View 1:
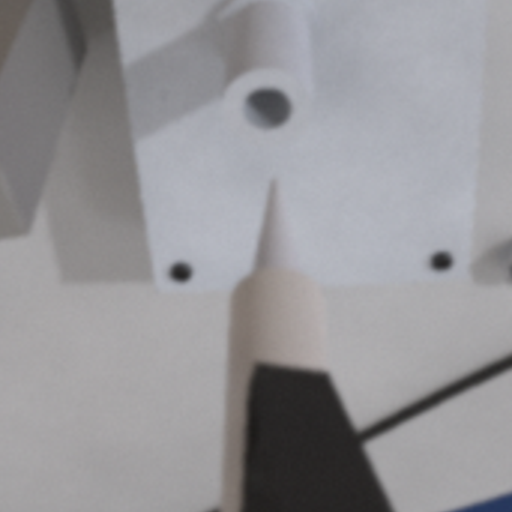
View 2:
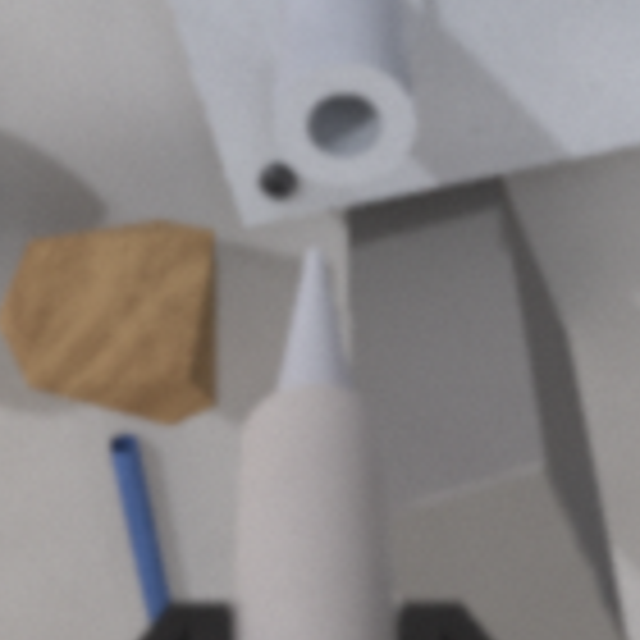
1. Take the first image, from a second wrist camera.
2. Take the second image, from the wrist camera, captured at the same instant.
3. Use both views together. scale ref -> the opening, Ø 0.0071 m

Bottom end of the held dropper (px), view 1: (276, 182)
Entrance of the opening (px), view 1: (267, 108)
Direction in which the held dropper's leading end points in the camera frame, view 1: [0.00, -0.54, 0.84]
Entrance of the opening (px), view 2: (344, 125)
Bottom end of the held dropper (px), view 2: (315, 254)
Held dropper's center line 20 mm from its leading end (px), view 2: (315, 417)
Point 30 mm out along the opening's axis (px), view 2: (350, 325)
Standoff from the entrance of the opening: 21.5 mm
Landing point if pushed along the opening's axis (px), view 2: (315, 119)
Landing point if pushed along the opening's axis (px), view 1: (275, 93)
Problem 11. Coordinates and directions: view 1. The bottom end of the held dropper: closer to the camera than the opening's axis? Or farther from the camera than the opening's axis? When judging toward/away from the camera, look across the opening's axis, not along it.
Closer
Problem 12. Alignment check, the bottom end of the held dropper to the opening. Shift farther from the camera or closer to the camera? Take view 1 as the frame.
Farther
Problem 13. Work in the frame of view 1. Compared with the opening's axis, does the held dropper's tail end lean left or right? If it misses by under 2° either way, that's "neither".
neither
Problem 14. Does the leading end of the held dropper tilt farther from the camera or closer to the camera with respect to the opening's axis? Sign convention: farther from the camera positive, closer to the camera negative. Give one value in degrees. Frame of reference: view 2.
0.0
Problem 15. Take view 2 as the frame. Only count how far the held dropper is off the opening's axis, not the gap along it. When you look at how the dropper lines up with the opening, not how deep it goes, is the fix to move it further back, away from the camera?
Yes
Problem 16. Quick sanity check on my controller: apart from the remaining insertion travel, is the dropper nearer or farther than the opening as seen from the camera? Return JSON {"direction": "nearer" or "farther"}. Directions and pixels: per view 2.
{"direction": "nearer"}
